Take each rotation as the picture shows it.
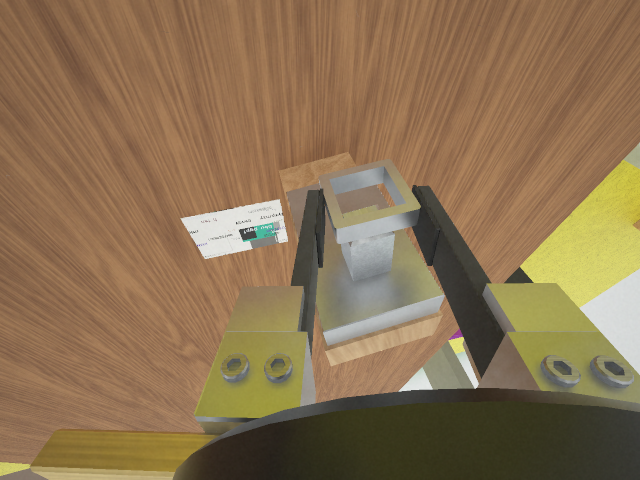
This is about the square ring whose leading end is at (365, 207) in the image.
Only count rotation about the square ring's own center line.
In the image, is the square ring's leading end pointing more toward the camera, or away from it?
away
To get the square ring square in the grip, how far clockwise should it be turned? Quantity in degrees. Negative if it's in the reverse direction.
13
